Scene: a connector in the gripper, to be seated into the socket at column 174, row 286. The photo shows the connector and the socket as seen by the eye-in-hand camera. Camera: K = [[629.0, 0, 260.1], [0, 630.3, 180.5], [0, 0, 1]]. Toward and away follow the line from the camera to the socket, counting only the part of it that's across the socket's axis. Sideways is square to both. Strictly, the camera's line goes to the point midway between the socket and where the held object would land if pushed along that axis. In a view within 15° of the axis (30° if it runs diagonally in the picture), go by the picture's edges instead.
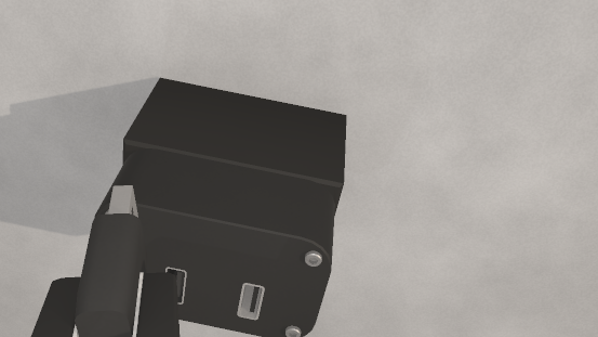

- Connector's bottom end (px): [126, 204]
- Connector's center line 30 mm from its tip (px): [111, 304]
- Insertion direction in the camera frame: [0.13, -0.57, 0.81]
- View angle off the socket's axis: 47°
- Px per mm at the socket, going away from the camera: 2.5
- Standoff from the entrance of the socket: 9 mm
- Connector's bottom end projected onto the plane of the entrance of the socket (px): [138, 181]
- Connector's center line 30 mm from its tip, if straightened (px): [80, 296]

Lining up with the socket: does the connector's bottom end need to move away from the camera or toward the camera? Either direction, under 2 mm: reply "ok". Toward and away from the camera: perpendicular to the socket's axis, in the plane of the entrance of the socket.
Away

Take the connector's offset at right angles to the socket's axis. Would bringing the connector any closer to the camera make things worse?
Yes

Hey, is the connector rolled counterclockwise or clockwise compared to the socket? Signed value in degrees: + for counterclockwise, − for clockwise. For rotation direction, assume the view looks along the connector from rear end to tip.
9

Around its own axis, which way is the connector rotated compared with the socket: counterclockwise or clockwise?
Counterclockwise

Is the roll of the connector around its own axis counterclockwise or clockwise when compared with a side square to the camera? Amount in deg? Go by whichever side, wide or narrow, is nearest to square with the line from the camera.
Counterclockwise, 15°

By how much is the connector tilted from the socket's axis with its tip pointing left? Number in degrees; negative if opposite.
12

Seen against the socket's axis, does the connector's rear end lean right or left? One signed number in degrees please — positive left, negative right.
-12
